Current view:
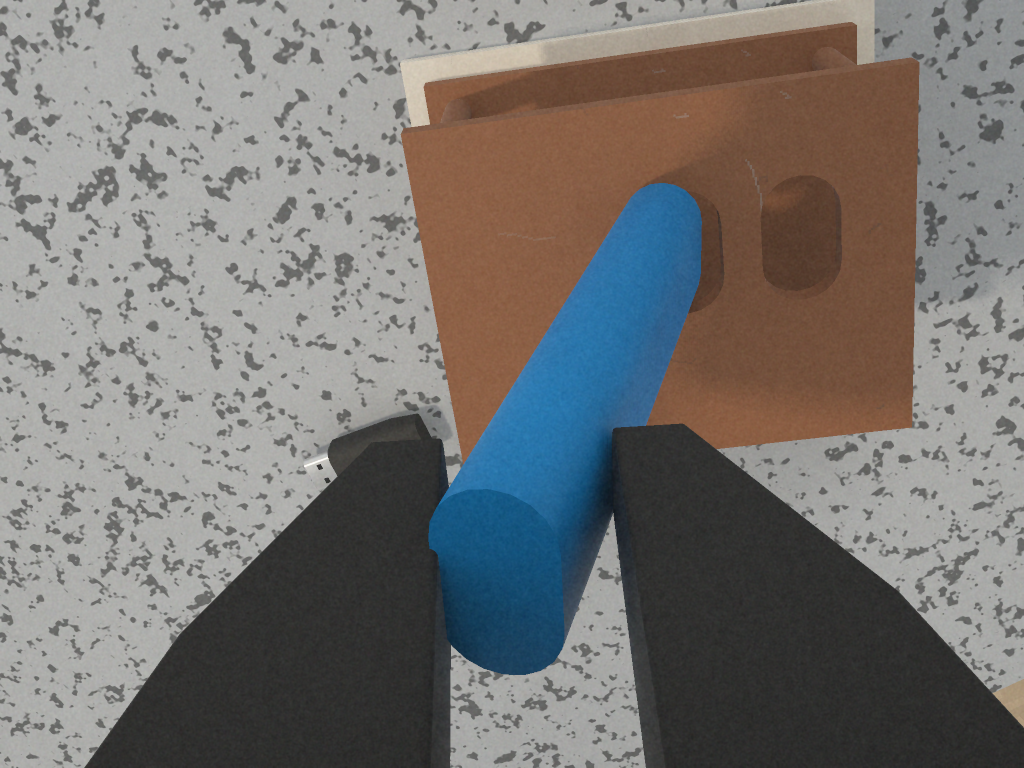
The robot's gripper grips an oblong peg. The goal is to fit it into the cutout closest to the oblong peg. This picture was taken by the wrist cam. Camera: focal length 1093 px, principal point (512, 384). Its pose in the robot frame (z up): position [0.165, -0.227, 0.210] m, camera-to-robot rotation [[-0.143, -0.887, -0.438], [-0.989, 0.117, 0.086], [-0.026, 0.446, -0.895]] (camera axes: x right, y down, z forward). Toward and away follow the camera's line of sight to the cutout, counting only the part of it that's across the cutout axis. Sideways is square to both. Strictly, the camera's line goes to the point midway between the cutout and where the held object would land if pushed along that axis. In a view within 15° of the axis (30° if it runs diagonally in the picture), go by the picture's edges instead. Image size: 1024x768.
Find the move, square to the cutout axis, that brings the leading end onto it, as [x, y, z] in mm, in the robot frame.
[-2.8, -3.4, 0.0]
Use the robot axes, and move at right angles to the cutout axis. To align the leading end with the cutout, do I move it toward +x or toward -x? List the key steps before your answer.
Move to the right ≈ 2.8 mm, along [0.21, -0.98, 0.00]
Move away from the viewer ≈ 3.5 mm, along [-0.98, -0.21, 0.00]
x: 2.8 × 0.21 + 3.5 × -0.98 = -2.8 mm
Answer: -x
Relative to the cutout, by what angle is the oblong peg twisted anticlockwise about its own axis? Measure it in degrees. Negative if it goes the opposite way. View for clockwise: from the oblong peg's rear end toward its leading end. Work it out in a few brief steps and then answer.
Across its leading end, its midline runs from (624, 244) to (701, 247)
Matched to the cutout, that would run from (624, 247) to (701, 244)
So it's rolled about 5° clockwise
Answer: -5
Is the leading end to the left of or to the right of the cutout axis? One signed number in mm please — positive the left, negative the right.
2.8
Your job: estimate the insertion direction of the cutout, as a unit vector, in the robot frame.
[0.00, 0.00, -1.00]
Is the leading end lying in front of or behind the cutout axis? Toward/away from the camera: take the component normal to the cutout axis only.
in front
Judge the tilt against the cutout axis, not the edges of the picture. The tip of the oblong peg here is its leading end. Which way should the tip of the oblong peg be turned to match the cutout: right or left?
Left
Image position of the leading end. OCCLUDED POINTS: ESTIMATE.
(662, 246)
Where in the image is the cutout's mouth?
(683, 253)
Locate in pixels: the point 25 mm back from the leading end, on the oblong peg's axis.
(631, 308)
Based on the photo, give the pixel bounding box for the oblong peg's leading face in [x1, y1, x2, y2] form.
[623, 183, 701, 305]
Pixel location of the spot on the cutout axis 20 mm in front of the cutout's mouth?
(699, 301)
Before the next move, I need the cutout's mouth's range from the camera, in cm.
17.8 cm
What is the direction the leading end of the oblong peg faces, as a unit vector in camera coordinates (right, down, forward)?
[0.28, -0.45, 0.85]
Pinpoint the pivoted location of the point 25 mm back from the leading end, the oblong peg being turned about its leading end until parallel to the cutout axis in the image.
(680, 307)
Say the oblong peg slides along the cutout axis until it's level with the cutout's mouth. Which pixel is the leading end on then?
(660, 239)
